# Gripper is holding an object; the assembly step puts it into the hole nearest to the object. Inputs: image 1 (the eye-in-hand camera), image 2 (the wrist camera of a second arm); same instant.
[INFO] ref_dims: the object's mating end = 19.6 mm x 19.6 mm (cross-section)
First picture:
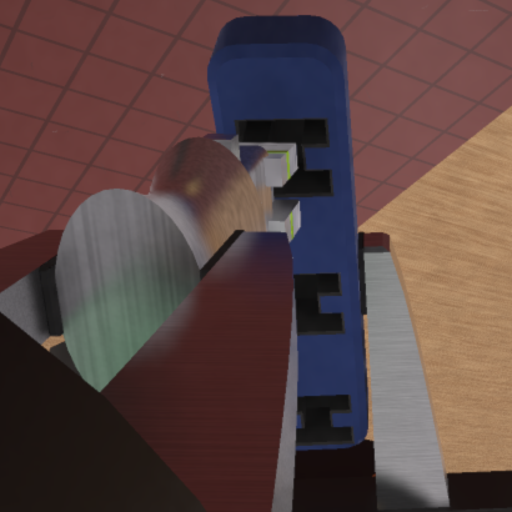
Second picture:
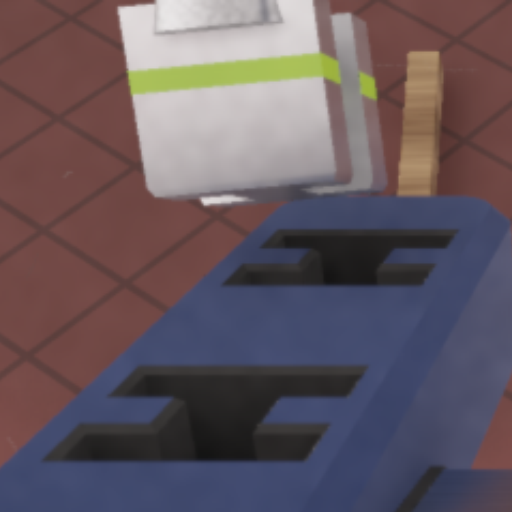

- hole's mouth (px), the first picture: (285, 159)
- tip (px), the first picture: (257, 183)
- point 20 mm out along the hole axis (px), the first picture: (278, 205)
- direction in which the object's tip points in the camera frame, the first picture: [0.02, -0.35, 0.94]
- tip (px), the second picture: (275, 194)
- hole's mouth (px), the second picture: (346, 255)
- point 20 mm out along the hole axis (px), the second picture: (320, 70)
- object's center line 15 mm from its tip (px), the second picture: (254, 50)
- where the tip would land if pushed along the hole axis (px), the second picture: (286, 261)
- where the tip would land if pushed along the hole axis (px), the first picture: (260, 167)
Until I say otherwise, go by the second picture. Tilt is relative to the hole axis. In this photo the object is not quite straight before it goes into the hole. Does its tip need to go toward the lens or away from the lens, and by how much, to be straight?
Away from the lens, 19°
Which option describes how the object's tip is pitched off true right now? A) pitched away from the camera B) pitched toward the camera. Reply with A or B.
B
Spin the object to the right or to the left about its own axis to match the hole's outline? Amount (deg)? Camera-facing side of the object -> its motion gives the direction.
0°
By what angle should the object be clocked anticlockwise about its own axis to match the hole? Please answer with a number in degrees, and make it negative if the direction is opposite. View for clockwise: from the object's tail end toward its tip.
0
